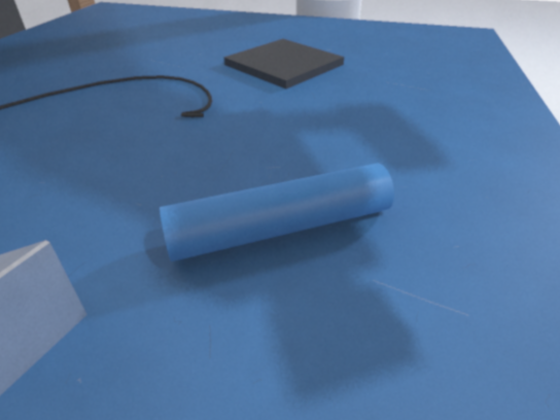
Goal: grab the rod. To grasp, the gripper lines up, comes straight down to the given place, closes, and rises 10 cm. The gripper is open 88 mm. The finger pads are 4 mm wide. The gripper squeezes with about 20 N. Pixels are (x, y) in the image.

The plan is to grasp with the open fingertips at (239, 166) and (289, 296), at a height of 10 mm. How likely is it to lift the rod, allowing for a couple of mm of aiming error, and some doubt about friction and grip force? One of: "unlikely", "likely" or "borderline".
likely
